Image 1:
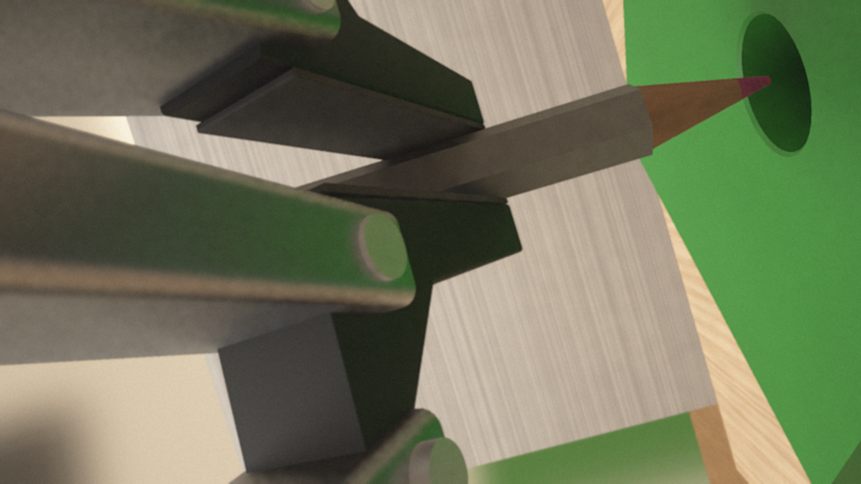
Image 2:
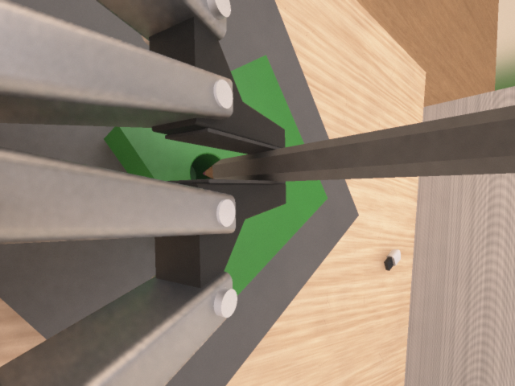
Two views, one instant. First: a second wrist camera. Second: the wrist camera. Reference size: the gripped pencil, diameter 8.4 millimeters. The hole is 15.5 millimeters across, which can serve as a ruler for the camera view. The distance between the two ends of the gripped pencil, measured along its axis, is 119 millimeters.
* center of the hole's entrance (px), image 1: (770, 85)
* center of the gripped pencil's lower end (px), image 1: (769, 79)
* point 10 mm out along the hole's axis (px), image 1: (680, 113)
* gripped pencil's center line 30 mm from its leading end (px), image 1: (496, 162)
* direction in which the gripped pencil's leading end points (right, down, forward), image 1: [0.95, -0.28, -0.11]
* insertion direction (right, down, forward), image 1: [0.95, -0.29, -0.11]
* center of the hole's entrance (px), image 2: (209, 173)
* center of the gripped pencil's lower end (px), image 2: (204, 173)
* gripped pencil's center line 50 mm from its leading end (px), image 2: (300, 162)
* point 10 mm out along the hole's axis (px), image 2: (221, 171)
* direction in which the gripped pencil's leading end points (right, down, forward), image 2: [-0.61, -0.01, 0.80]
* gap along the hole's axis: 1.1 mm
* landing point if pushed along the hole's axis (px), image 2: (202, 173)
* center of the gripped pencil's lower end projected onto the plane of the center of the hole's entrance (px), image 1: (779, 76)

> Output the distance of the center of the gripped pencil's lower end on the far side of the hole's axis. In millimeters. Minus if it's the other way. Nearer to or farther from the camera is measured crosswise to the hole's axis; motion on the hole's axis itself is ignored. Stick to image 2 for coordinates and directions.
-2.6

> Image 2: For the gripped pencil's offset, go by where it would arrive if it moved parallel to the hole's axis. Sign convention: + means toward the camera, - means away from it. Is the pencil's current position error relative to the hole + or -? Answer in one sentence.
The error is +.

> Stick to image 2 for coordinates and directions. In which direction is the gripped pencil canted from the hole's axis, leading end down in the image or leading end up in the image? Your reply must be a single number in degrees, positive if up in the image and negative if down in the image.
0

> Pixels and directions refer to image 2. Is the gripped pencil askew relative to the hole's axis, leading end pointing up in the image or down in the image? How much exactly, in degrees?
0 deg

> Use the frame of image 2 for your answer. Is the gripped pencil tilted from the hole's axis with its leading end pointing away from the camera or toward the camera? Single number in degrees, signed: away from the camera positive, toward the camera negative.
0
